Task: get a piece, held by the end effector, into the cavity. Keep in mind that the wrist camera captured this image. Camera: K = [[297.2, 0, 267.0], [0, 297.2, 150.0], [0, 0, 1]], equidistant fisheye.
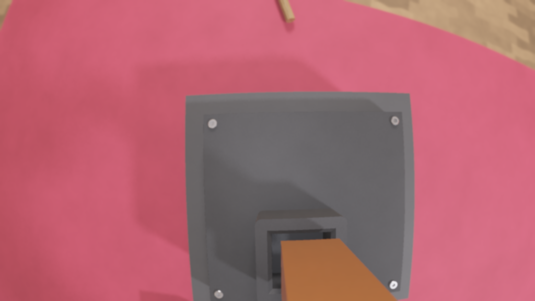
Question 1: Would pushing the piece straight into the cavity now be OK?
No. Shift the piece 2.9 mm left and 1.2 mm to the near side. Then guide it straight in.
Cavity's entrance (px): (301, 262)
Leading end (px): (310, 267)
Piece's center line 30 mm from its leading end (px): (320, 294)
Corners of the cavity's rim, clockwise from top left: (271, 234), (331, 232), (330, 287), (272, 290)
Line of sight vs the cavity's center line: 20°
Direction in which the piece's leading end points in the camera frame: [0.02, 0.06, 1.00]
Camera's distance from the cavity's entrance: 14.2 cm
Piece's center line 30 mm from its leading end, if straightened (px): (320, 294)
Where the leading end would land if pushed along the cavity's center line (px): (308, 262)
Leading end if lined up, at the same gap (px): (303, 267)
